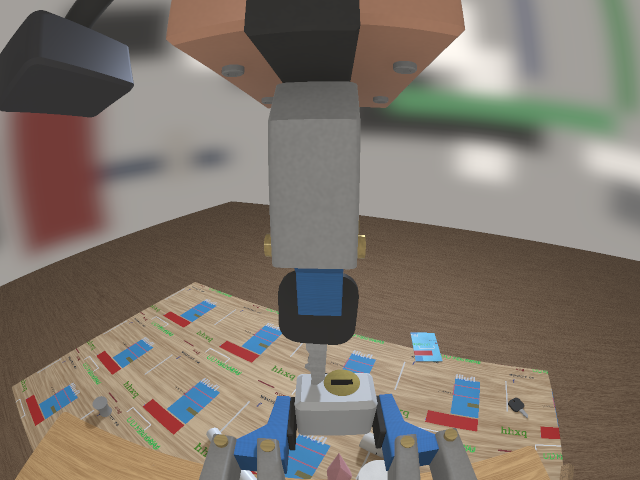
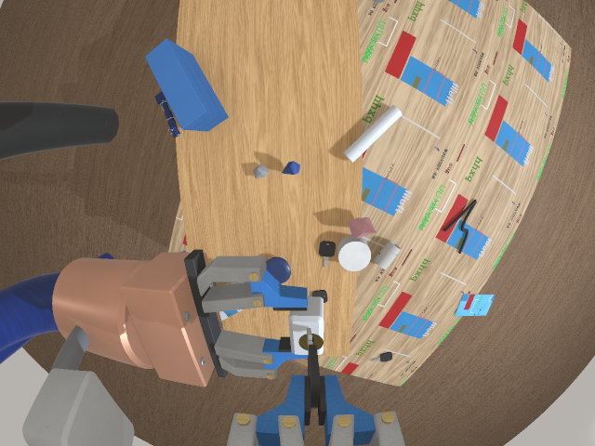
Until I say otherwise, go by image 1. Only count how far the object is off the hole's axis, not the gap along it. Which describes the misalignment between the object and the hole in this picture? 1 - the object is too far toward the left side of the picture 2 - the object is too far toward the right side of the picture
1
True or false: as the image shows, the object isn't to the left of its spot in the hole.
False
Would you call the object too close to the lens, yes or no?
Yes
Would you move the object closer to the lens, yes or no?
No
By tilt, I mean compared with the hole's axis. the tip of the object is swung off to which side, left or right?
left
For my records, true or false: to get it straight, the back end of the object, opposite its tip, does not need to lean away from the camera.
True
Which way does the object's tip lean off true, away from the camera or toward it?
Toward
